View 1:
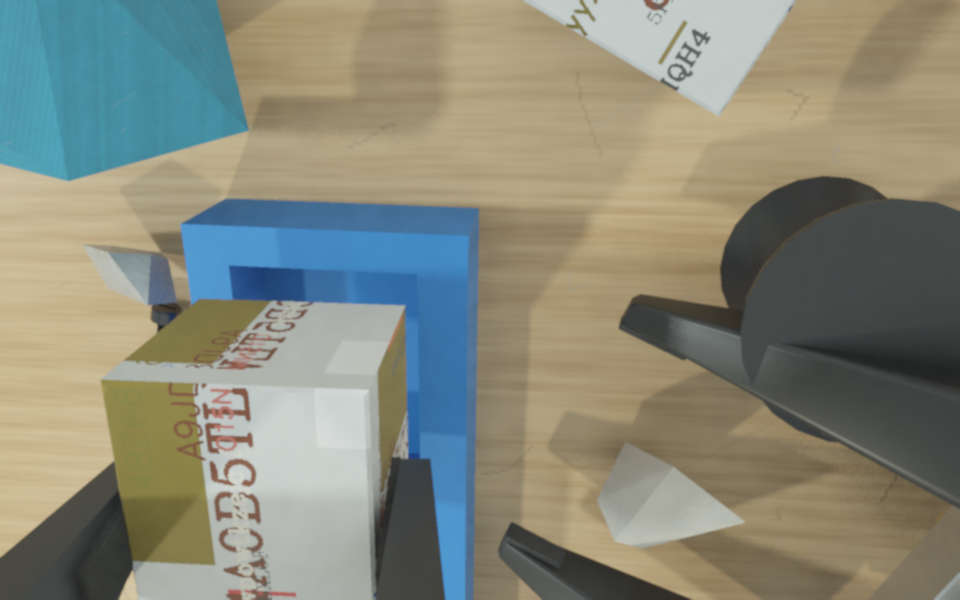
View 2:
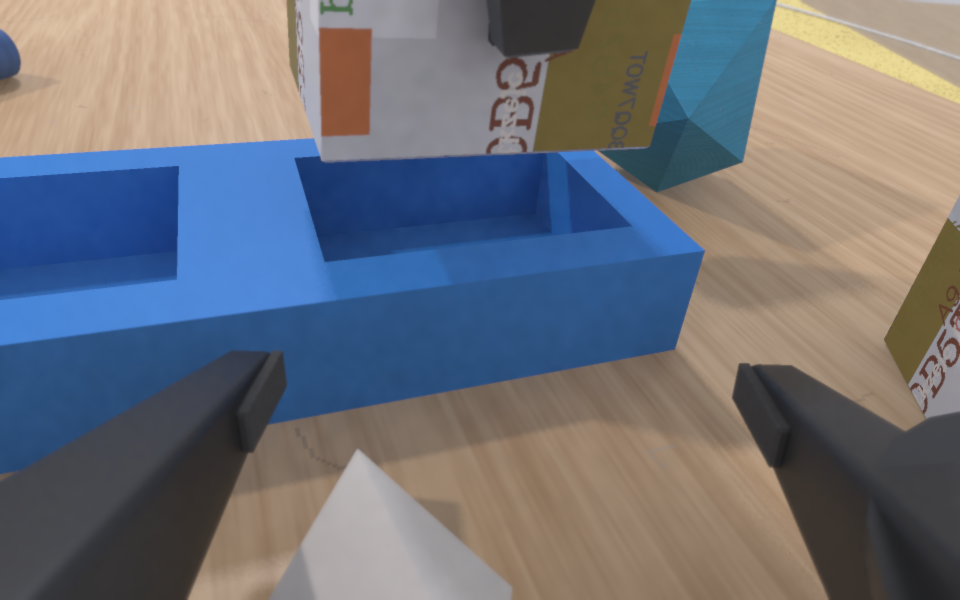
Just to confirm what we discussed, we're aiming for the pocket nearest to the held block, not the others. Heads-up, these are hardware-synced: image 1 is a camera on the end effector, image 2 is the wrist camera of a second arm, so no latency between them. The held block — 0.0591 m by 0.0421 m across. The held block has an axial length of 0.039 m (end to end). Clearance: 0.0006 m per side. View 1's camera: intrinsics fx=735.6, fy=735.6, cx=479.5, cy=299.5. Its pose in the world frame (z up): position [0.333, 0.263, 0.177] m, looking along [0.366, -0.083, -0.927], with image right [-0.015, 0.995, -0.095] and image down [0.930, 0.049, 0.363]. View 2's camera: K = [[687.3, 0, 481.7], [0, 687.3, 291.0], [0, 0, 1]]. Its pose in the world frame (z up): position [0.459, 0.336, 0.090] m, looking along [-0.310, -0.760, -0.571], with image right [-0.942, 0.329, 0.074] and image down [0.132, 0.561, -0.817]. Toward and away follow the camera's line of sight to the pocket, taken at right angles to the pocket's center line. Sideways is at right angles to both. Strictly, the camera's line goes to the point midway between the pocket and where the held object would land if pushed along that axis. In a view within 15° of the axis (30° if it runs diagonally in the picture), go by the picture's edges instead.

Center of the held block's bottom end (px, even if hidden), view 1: (311, 429)
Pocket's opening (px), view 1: (329, 388)
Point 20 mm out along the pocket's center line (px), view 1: (303, 432)
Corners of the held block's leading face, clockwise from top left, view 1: (204, 300), (402, 307), (407, 544), (231, 536)
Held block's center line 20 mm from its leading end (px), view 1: (283, 481)
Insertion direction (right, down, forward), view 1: [0.09, -0.36, 0.93]
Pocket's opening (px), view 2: (455, 190)
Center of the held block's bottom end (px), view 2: (461, 107)
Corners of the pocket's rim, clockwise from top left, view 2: (294, 157), (545, 140), (632, 226), (324, 262)
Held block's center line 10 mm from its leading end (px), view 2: (466, 55)
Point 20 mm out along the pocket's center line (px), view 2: (460, 96)
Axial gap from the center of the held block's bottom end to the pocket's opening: 18.3 mm
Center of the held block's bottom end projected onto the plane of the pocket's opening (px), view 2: (456, 193)
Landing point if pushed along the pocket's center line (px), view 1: (334, 389)

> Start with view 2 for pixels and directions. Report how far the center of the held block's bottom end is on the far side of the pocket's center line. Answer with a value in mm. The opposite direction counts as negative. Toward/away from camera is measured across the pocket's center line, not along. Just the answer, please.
-1.2

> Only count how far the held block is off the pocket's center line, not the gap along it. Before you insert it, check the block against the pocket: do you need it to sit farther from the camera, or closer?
Farther

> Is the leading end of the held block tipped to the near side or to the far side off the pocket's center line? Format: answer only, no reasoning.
Far side

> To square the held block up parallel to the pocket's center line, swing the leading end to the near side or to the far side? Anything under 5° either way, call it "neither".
neither

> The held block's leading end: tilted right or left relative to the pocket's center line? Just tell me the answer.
Left

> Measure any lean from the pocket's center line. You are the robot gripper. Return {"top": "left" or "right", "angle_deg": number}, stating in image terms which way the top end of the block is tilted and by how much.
{"top": "right", "angle_deg": 2}

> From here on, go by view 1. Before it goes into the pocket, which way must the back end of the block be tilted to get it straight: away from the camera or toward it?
The back end must be tilted 3° away from the camera.

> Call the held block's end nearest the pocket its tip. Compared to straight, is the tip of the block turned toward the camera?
No
